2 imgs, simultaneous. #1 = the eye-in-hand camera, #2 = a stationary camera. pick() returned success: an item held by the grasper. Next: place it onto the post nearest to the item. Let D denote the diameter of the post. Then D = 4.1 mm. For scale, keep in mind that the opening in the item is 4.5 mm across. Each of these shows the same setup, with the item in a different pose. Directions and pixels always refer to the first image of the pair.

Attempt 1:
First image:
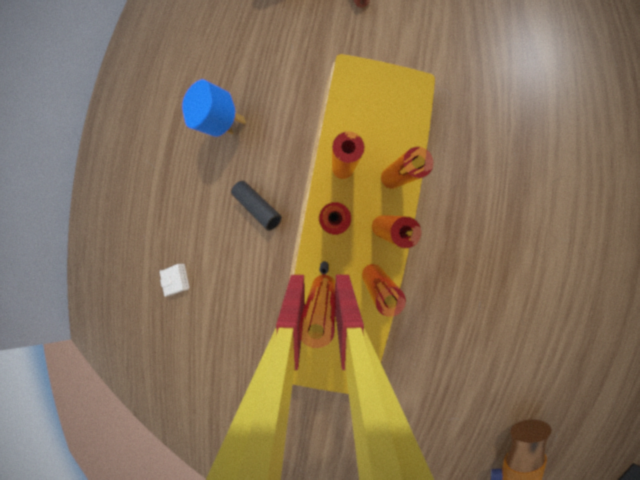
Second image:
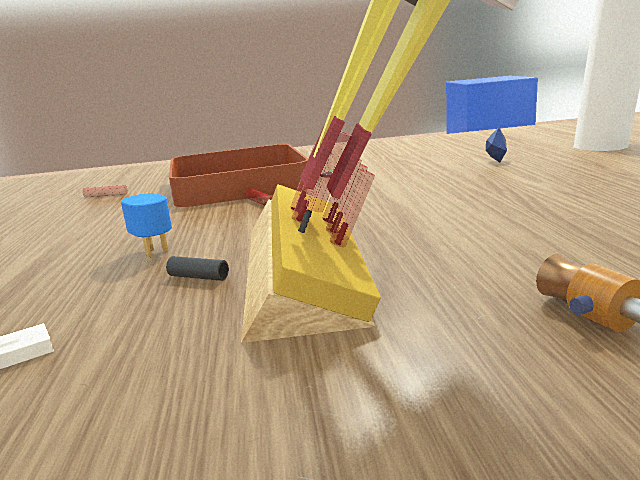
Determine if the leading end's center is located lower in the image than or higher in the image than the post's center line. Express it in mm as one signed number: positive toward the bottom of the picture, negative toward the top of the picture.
6
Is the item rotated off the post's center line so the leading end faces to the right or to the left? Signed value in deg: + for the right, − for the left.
1
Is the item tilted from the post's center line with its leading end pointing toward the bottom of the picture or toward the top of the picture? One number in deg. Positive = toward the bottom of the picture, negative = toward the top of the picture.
-2
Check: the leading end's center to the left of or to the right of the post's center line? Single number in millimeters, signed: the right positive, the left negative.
0
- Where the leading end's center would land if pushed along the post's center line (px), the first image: (324, 284)

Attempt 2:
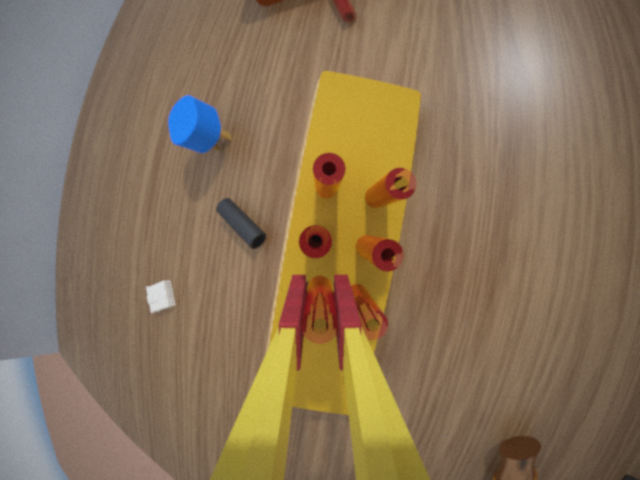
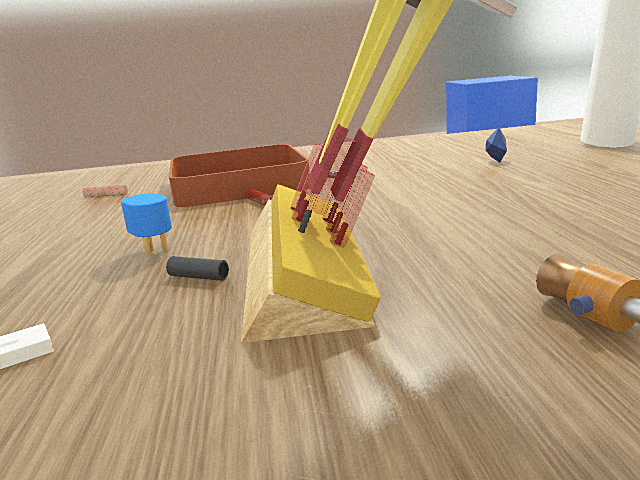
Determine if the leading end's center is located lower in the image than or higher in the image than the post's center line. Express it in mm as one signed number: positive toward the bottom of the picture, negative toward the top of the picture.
-2
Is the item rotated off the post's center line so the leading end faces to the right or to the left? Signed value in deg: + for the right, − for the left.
0
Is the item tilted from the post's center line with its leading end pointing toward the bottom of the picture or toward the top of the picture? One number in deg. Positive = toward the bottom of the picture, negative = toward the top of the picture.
-2
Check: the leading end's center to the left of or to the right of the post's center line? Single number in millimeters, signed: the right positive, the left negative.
5
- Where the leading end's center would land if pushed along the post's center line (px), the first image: (320, 287)

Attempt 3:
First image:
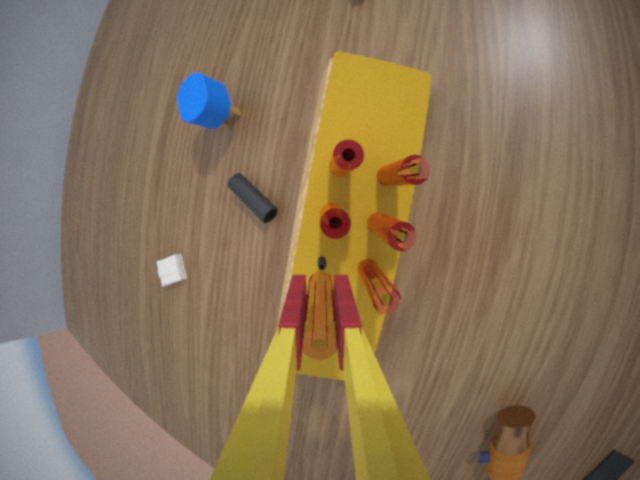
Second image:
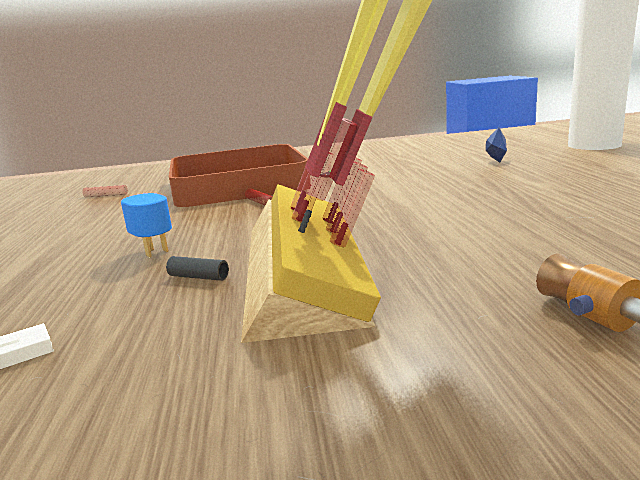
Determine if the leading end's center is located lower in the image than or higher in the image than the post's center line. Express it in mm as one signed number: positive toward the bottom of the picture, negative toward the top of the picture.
4
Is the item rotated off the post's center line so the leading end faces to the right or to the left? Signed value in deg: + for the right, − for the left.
0
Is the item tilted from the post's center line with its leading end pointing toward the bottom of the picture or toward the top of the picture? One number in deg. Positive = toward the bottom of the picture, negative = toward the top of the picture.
-6
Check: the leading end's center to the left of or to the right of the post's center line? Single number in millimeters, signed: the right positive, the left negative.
-1
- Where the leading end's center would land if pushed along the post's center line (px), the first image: (320, 276)

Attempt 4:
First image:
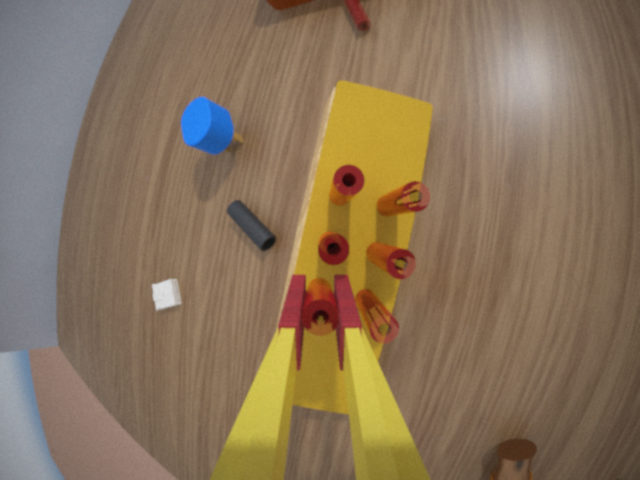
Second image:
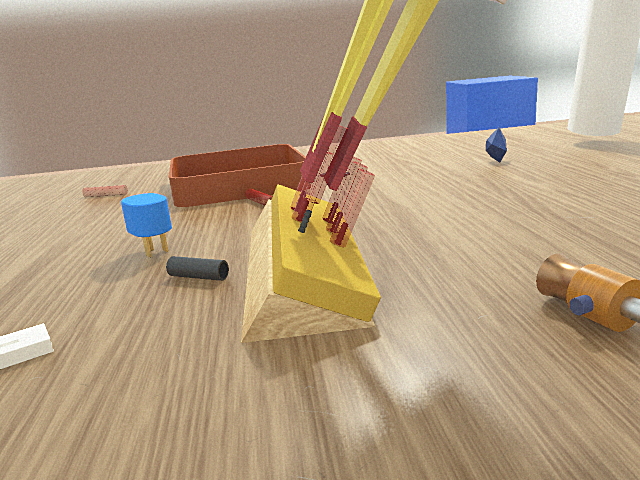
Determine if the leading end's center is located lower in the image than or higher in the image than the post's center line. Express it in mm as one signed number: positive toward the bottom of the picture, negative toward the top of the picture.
-4
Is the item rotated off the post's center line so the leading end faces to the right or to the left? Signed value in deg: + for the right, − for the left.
-1
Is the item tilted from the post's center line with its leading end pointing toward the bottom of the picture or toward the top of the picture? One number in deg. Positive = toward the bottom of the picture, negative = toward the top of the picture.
2
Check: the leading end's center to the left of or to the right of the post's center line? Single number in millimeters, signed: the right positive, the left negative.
0
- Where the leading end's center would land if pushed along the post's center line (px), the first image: (319, 287)
